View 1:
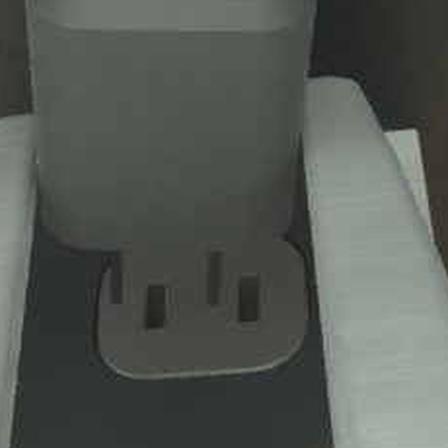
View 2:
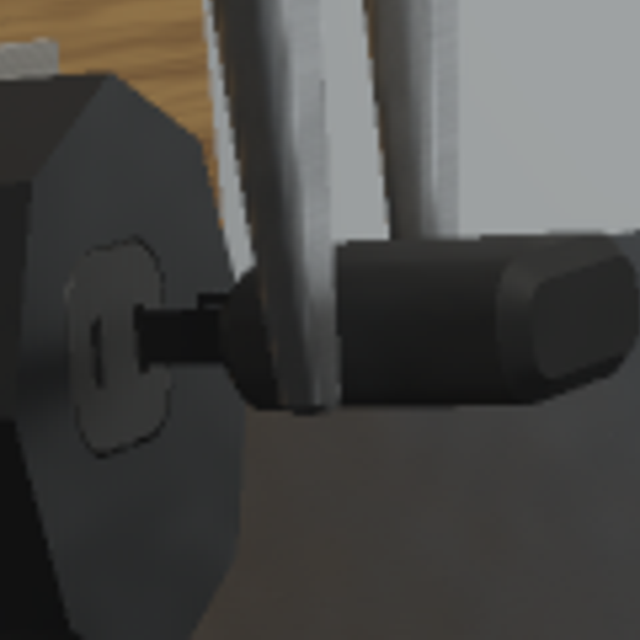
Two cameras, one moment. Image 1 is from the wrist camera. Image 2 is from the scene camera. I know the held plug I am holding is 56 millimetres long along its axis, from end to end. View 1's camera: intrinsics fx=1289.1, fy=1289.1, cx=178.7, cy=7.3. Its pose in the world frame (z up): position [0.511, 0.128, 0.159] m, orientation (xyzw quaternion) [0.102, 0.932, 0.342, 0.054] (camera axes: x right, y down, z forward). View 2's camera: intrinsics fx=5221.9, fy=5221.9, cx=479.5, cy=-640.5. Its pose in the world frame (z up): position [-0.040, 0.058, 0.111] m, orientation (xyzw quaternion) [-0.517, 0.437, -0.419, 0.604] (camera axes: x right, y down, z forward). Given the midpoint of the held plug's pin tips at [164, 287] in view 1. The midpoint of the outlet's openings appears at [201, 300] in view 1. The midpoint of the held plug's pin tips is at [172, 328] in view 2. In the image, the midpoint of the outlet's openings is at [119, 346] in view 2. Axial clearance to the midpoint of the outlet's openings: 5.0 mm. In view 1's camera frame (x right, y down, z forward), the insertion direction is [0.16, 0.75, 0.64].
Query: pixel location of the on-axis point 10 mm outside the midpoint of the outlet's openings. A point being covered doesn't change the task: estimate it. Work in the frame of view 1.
[189, 254]

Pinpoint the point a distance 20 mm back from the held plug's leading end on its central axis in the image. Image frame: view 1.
[166, 186]

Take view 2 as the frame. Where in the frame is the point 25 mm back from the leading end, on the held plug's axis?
[353, 323]

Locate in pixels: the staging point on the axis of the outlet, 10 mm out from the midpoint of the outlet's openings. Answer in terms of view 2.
[198, 341]

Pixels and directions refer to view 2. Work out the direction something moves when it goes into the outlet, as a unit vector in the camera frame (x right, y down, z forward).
[-0.94, 0.12, 0.32]

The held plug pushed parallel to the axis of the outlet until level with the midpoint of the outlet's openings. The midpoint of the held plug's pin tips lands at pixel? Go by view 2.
[132, 331]

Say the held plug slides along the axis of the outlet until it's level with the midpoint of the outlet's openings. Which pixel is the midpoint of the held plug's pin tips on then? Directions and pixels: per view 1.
[171, 310]

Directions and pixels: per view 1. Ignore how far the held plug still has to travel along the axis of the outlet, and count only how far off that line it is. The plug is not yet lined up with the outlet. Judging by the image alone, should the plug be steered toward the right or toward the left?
Toward the right

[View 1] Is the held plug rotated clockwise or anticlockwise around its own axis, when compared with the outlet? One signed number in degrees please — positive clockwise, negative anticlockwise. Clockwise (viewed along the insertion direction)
-2

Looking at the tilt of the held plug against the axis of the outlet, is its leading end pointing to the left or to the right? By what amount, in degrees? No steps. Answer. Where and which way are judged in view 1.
Left, 10°

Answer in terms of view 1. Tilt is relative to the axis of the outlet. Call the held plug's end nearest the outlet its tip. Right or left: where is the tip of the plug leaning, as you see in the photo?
left

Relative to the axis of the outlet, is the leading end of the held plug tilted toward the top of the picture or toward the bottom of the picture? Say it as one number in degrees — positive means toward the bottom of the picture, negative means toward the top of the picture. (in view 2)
-1
